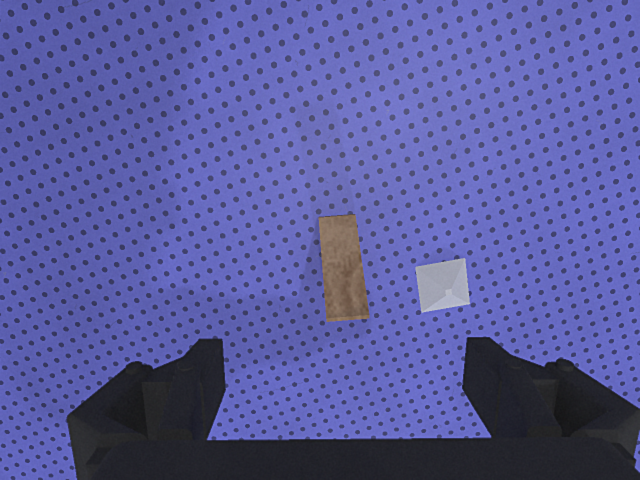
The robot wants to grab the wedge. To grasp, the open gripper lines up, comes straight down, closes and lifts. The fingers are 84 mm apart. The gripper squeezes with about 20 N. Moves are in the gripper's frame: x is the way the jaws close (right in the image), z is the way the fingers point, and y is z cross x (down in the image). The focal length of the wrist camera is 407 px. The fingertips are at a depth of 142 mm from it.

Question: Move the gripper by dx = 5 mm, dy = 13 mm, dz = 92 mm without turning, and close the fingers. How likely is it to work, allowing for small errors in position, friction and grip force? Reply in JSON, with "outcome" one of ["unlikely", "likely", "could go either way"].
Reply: {"outcome": "likely"}
